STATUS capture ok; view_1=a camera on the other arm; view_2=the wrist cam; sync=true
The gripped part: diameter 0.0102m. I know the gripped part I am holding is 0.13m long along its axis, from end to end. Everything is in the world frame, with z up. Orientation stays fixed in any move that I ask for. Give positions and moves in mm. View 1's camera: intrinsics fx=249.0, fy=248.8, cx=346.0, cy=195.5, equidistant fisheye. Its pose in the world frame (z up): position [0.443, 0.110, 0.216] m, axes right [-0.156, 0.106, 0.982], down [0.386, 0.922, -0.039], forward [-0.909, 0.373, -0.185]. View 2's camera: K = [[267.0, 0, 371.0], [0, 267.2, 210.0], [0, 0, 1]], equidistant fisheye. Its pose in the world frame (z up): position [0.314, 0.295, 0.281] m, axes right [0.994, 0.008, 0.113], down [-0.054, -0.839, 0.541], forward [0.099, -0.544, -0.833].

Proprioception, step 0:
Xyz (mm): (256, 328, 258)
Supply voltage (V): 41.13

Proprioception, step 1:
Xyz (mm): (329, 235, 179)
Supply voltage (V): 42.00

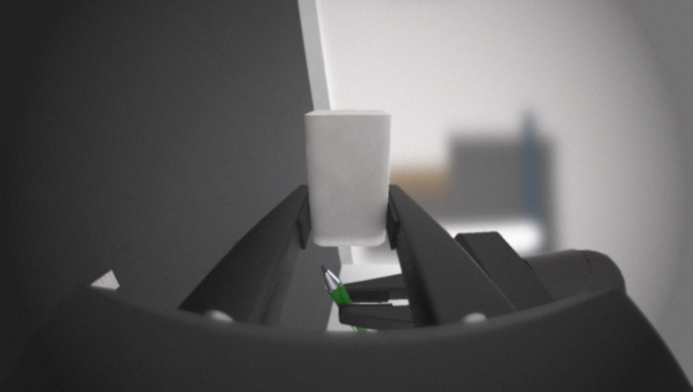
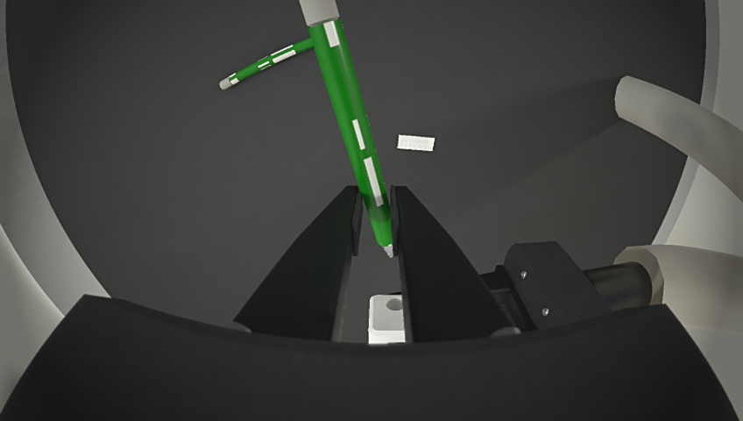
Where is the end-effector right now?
(329, 235, 179)
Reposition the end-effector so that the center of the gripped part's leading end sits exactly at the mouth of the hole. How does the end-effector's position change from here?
(1, -25, 11)
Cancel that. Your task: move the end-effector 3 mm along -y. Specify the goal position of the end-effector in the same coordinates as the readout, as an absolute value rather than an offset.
(329, 232, 179)
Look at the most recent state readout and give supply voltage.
42.00 V
